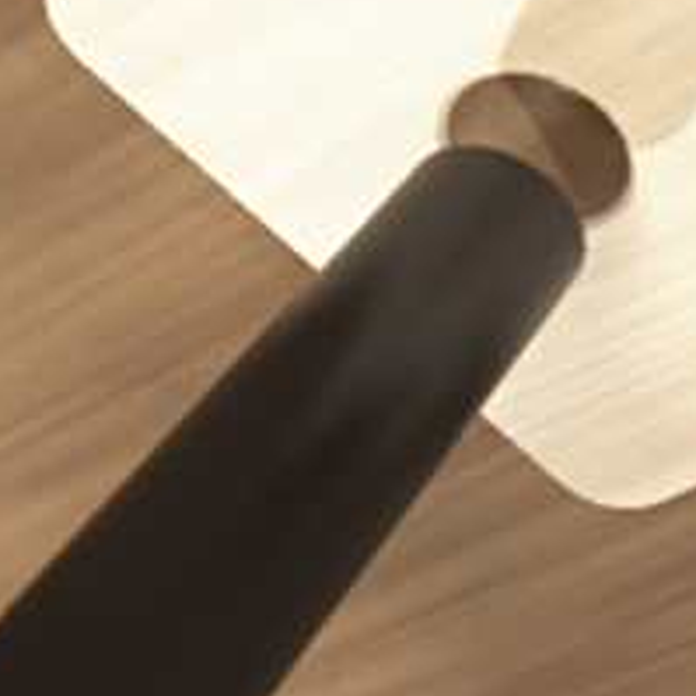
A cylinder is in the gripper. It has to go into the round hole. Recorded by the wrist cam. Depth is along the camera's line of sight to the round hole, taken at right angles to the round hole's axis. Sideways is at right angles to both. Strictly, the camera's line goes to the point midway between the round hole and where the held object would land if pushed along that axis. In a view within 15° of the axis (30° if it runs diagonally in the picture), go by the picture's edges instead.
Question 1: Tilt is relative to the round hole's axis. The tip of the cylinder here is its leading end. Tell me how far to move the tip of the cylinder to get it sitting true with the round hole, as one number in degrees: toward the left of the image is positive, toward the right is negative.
7.2°

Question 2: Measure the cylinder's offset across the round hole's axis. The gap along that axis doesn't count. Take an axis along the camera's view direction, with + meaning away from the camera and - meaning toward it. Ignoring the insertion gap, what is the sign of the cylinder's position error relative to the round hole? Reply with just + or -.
-

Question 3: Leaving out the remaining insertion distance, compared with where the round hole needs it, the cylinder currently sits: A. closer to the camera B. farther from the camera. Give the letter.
A

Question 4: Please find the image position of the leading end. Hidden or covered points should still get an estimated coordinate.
(495, 225)

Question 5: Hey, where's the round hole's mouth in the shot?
(537, 154)

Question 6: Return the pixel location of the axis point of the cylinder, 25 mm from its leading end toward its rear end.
(353, 398)

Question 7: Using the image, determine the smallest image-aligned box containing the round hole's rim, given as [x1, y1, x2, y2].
[444, 77, 628, 226]

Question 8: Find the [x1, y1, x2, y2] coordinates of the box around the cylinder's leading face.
[404, 144, 586, 301]

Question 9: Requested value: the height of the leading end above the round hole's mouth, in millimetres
11.9

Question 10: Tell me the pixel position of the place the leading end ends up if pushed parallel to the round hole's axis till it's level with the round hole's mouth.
(537, 146)

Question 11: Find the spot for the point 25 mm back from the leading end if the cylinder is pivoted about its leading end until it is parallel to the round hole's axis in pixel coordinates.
(392, 420)

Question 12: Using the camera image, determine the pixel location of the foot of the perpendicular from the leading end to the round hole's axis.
(495, 233)
